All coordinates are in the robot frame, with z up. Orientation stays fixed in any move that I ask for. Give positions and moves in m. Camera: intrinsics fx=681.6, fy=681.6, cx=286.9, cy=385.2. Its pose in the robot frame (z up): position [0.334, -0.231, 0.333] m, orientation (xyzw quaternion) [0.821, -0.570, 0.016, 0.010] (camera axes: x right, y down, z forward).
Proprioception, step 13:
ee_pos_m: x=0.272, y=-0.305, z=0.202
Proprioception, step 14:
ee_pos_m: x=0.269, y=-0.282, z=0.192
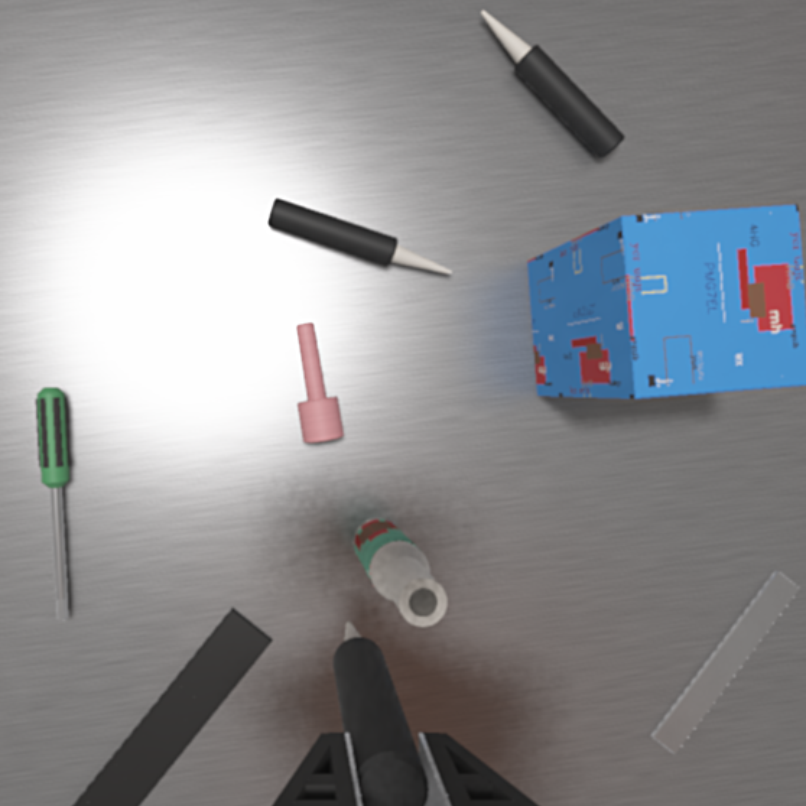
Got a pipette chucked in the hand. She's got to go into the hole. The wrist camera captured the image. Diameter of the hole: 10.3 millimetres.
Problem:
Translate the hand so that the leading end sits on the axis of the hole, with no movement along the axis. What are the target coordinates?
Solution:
x=0.280, y=-0.308, z=0.192

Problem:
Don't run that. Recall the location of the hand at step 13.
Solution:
x=0.272, y=-0.305, z=0.202
